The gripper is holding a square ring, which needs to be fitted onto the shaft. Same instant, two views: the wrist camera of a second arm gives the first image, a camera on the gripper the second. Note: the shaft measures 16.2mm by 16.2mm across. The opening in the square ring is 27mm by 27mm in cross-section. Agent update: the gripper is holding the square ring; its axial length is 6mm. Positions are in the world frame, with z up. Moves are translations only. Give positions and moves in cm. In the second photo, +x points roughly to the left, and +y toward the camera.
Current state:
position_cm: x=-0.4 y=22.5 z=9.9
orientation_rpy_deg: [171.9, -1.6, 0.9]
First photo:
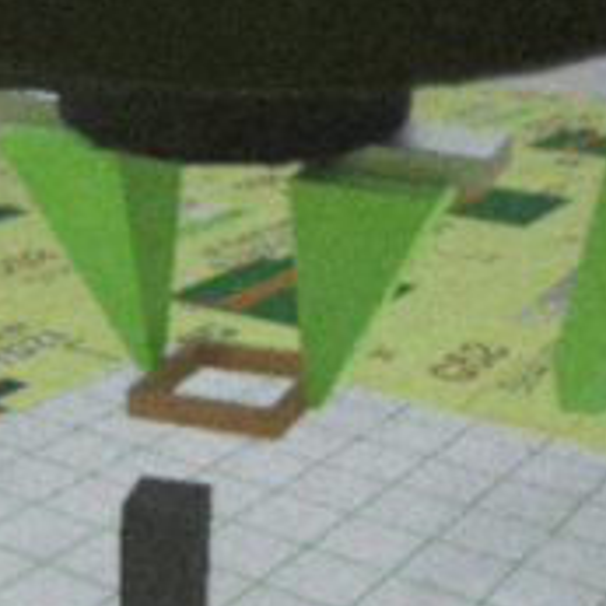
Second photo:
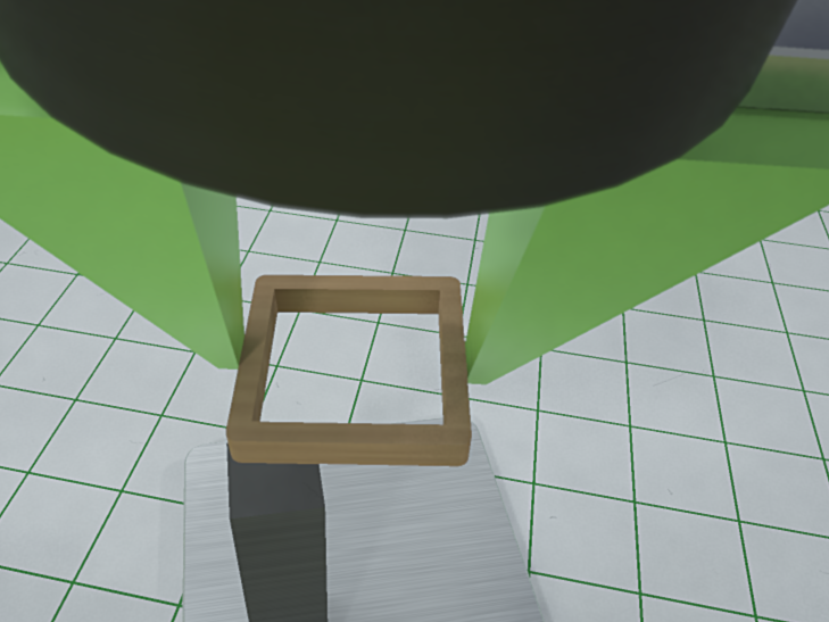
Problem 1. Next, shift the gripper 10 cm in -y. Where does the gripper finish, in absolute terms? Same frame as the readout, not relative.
x=-0.4 y=12.5 z=9.9
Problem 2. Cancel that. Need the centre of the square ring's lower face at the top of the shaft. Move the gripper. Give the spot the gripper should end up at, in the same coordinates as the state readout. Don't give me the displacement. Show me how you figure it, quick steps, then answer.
Now at x=-0.4 y=22.5 z=9.9
Move by x=1.4 y=0.2 z=-2.4
x: -0.4 + 1.4 = 1.0
y: 22.5 + 0.2 = 22.7
z: 9.9 - 2.4 = 7.5
Final answer: x=1.0 y=22.7 z=7.5
